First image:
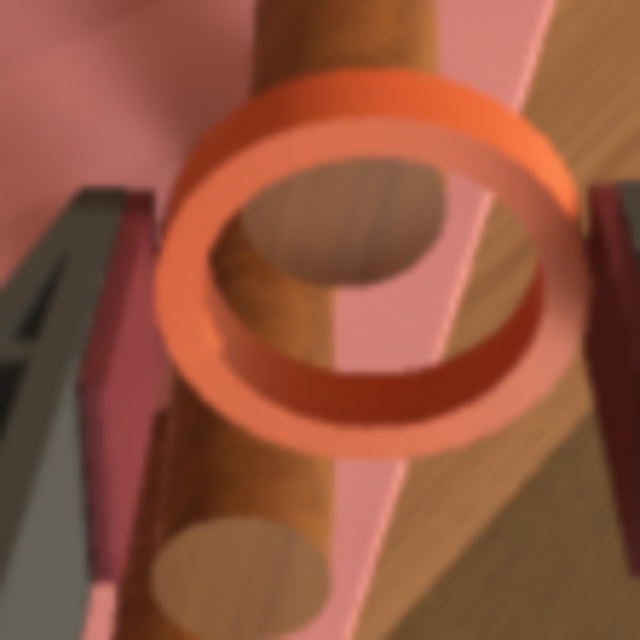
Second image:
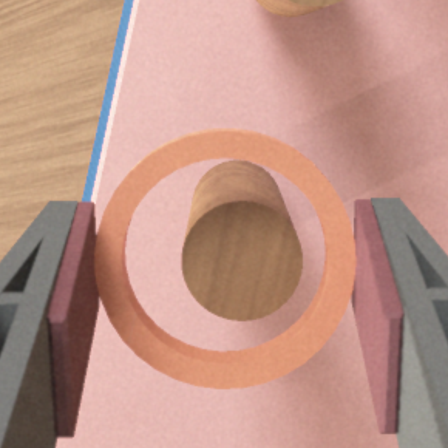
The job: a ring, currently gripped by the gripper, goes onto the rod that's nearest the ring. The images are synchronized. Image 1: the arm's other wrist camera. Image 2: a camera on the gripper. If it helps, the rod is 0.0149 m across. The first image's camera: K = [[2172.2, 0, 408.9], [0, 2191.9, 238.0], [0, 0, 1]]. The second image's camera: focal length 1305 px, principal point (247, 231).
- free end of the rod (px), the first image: (344, 207)
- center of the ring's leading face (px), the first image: (372, 245)
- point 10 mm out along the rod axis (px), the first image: (343, 294)
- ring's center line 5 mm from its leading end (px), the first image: (373, 289)
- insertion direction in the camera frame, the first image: [-0.02, -0.60, 0.80]
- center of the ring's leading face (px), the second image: (225, 253)
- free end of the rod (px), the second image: (242, 261)
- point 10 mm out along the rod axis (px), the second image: (243, 275)
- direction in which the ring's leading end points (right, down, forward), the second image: [-0.02, -0.14, 0.99]
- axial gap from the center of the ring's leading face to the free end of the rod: 2.6 mm
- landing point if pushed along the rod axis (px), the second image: (225, 250)
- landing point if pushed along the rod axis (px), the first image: (372, 223)
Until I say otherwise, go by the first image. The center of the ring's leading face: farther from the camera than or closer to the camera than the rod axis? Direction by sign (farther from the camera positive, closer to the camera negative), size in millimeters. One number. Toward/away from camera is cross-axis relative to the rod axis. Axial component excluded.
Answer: 1.4
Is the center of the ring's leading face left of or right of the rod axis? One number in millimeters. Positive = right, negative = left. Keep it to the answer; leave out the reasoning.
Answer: 2.1
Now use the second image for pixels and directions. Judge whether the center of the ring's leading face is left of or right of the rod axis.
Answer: left
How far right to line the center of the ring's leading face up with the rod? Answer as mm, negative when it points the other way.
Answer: 2.0
